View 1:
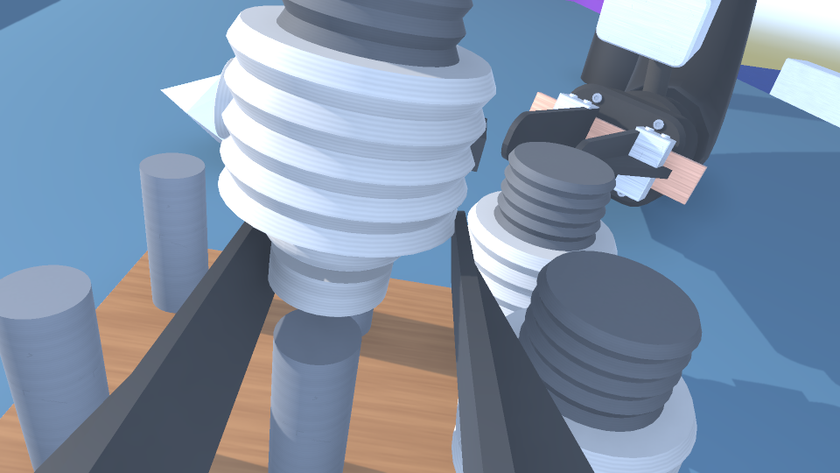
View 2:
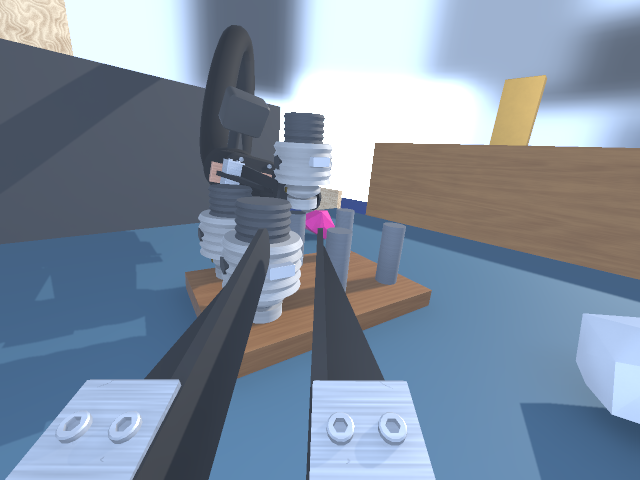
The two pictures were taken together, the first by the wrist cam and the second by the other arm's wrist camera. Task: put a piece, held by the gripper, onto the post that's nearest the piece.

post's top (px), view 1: (318, 333)
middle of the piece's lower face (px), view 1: (328, 280)
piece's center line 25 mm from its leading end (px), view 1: (346, 179)
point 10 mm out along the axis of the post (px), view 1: (321, 297)
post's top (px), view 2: (296, 212)
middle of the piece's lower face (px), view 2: (301, 206)
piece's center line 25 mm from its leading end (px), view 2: (302, 177)
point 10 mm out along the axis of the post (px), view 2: (296, 201)
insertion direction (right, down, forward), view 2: [-0.08, 0.95, 0.29]
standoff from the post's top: 7 mm
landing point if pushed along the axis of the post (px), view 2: (301, 214)
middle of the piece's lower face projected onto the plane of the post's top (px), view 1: (326, 306)
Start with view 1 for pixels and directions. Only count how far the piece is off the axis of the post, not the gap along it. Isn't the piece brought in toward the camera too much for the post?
No
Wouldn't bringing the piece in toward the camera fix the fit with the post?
Yes
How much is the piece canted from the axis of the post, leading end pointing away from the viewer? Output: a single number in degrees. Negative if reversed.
-1.7
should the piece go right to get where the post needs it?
no
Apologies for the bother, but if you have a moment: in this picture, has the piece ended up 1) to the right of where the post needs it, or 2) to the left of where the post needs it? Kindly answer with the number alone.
1
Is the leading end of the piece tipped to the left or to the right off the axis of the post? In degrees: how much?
left, 3.5°
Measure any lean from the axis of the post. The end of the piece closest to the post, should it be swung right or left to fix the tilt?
It should be swung right.
